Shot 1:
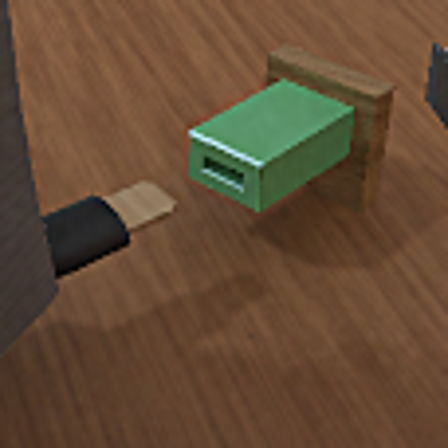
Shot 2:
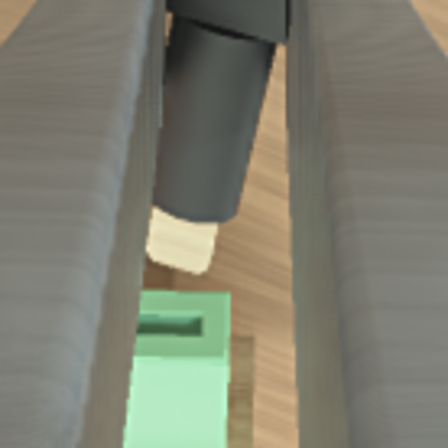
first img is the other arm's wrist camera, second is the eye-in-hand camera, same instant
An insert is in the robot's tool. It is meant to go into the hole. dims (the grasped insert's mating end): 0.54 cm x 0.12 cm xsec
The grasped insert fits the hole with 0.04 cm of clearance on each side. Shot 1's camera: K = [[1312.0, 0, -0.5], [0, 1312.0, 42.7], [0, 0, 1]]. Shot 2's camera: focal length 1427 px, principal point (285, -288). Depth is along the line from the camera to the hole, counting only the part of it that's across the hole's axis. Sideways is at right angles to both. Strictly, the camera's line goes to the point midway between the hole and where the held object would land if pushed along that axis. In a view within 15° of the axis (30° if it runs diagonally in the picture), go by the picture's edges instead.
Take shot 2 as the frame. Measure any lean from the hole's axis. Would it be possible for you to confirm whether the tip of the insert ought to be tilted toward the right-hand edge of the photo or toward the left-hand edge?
It ought to be tilted toward the right-hand edge.

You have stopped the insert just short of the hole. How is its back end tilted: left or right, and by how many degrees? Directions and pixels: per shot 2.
Right, 7°

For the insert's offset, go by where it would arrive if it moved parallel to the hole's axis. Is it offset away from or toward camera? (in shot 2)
Toward

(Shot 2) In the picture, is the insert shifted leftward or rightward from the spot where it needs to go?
It's shifted rightward.

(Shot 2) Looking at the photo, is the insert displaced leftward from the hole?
No

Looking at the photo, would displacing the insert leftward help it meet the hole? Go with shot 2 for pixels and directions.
Yes

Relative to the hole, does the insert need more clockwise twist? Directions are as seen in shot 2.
No.
